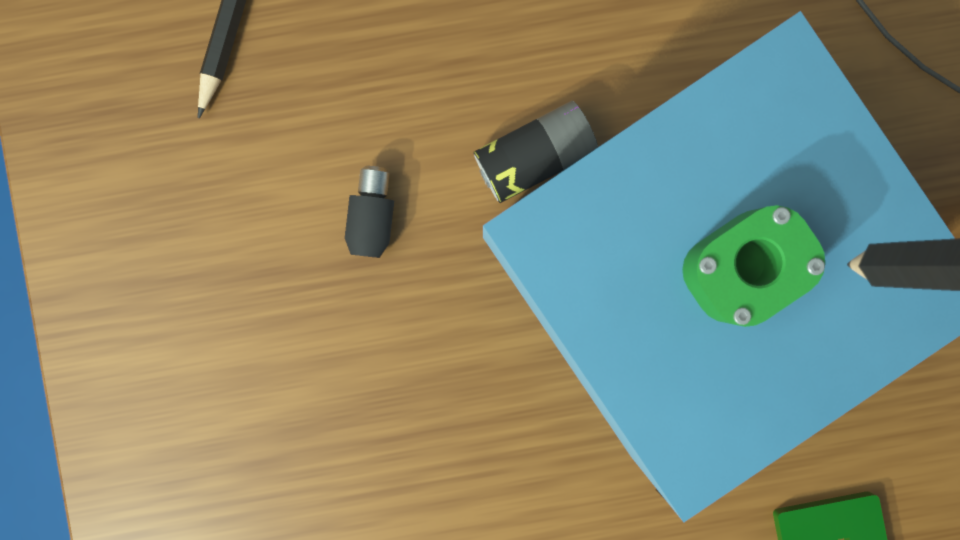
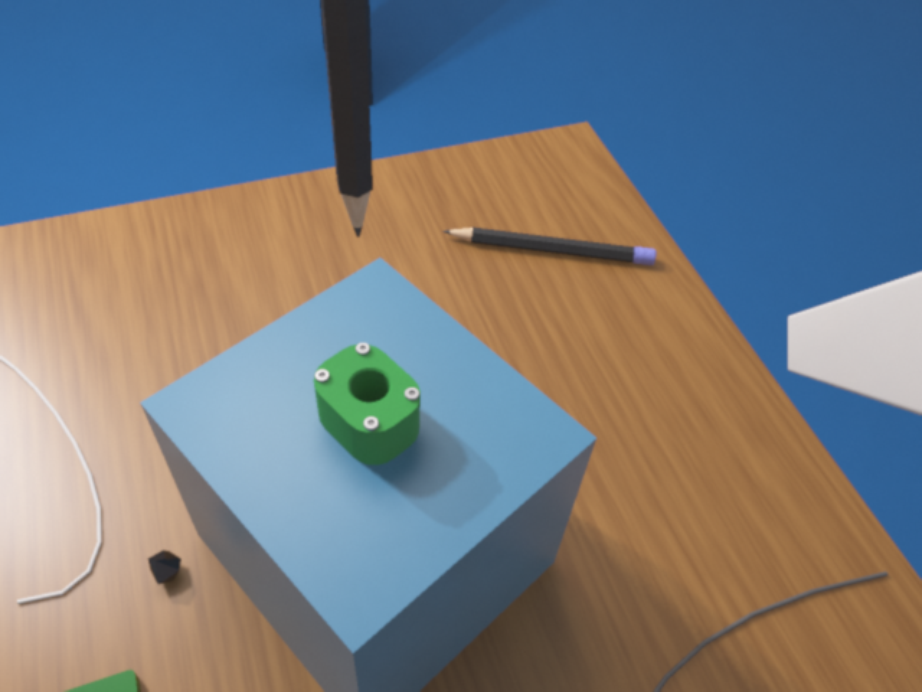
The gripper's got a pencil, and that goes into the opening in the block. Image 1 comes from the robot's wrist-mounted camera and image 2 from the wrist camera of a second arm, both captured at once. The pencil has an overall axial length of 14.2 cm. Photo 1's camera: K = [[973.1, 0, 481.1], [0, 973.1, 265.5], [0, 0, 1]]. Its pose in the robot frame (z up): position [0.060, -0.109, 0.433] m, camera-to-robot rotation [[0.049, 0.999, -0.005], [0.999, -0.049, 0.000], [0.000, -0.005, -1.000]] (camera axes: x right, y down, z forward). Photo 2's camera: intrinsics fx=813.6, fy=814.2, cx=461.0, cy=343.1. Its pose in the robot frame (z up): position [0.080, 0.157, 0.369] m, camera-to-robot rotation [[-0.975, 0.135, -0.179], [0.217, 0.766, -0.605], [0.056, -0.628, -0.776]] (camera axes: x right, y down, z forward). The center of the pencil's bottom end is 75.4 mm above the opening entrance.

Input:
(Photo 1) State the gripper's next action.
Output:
It's lined up and straight, so slide it straight in.
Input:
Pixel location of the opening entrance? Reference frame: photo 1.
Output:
(759, 262)
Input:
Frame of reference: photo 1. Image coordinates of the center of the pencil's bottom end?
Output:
(849, 264)
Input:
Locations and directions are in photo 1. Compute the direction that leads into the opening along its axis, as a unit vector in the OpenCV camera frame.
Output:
[0.00, 0.01, 1.00]
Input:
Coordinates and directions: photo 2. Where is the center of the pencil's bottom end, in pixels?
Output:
(358, 236)
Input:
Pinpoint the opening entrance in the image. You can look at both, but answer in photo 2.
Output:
(369, 385)
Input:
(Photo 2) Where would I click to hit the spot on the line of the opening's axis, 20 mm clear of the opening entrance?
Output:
(368, 351)
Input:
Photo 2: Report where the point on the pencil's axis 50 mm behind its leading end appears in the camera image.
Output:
(348, 90)
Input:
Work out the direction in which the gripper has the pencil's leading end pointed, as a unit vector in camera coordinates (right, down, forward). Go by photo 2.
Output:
[-0.05, 0.63, 0.78]
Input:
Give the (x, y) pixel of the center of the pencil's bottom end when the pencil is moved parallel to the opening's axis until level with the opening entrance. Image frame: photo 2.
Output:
(366, 385)
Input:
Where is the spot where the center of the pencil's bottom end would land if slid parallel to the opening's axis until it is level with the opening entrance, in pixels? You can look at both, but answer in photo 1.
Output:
(759, 266)
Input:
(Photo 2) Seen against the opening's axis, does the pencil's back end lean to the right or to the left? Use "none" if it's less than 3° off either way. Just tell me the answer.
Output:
none
